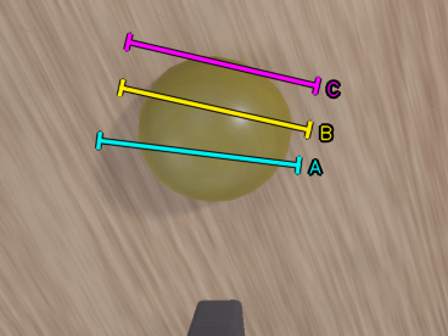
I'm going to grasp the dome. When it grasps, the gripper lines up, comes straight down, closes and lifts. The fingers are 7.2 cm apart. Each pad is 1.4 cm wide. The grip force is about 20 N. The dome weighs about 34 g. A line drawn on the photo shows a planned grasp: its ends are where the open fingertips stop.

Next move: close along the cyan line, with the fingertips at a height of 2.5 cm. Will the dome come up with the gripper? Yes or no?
No
